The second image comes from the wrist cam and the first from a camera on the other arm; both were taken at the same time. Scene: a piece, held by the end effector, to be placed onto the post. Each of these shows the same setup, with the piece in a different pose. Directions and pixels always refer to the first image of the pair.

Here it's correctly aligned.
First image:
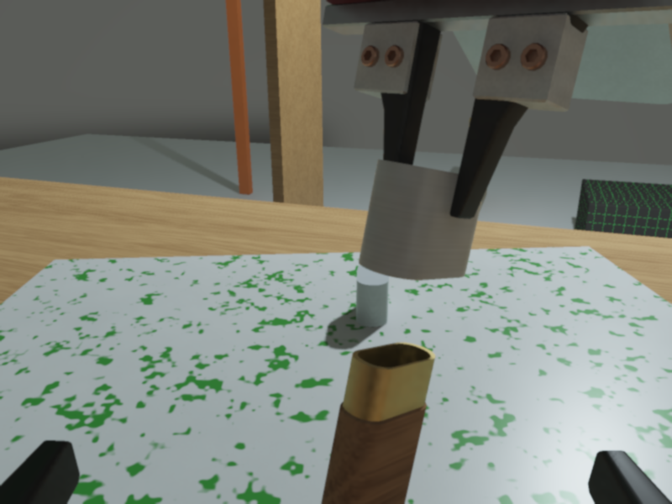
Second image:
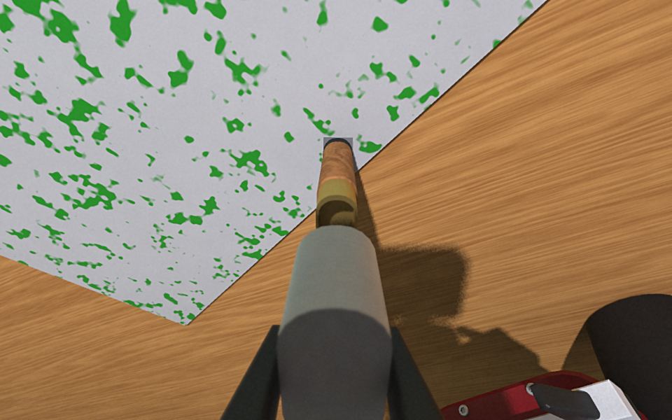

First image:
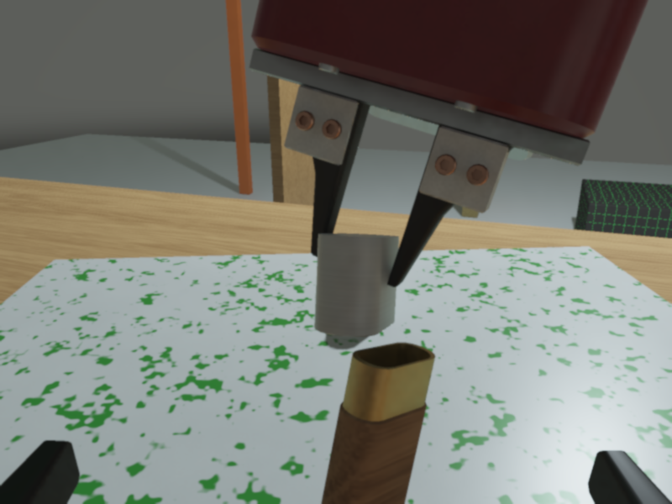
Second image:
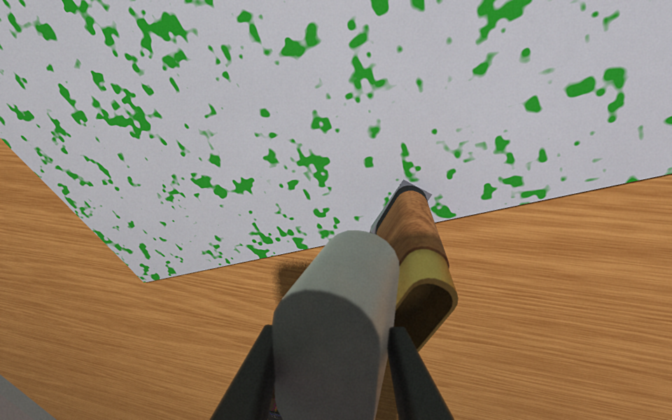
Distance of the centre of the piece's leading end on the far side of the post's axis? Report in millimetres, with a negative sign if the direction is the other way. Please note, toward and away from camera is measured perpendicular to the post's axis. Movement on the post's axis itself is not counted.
10.9

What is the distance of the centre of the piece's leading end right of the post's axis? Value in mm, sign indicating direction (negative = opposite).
-11.9

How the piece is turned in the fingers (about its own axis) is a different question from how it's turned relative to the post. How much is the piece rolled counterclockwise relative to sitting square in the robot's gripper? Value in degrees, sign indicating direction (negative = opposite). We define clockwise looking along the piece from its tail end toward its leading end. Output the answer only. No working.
-1

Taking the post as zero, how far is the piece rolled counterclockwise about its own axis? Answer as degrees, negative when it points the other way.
25
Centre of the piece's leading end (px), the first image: (356, 325)

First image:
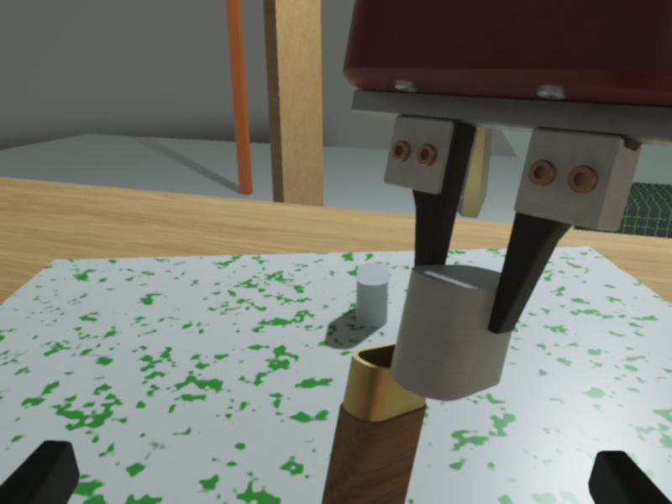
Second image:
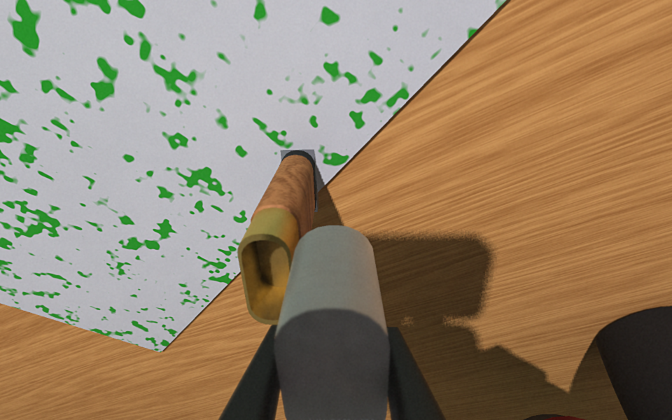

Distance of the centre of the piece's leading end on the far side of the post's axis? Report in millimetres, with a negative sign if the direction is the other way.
-8.9

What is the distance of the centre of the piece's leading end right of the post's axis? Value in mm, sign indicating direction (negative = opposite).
13.3

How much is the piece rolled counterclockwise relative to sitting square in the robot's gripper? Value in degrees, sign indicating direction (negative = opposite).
3

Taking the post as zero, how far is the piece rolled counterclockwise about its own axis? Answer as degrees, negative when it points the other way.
1
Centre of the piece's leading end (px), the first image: (446, 377)
